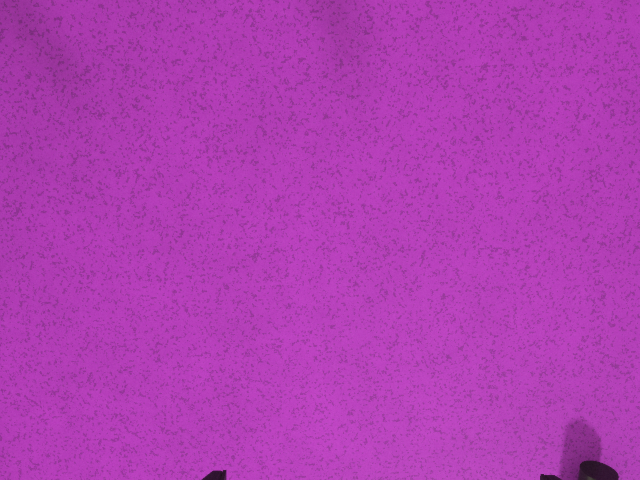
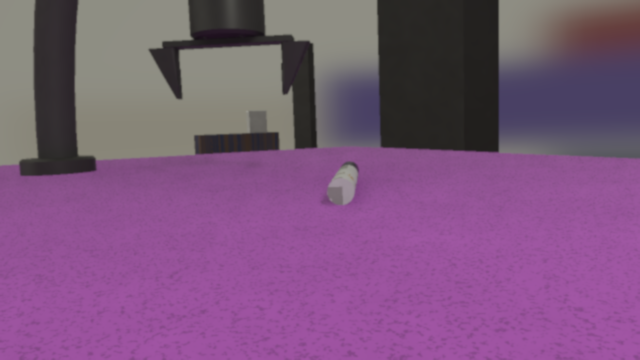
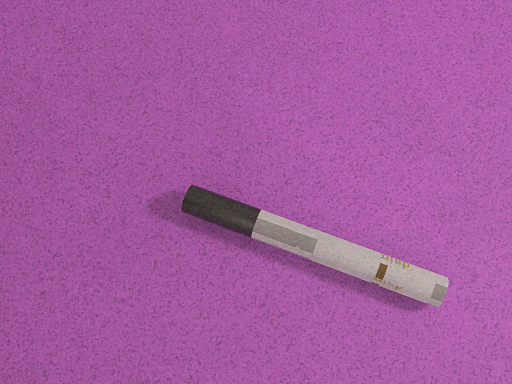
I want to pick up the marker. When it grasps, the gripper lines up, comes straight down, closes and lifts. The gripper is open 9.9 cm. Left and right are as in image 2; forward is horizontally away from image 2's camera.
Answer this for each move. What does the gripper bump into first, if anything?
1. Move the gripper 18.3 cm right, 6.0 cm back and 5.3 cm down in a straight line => Nothing
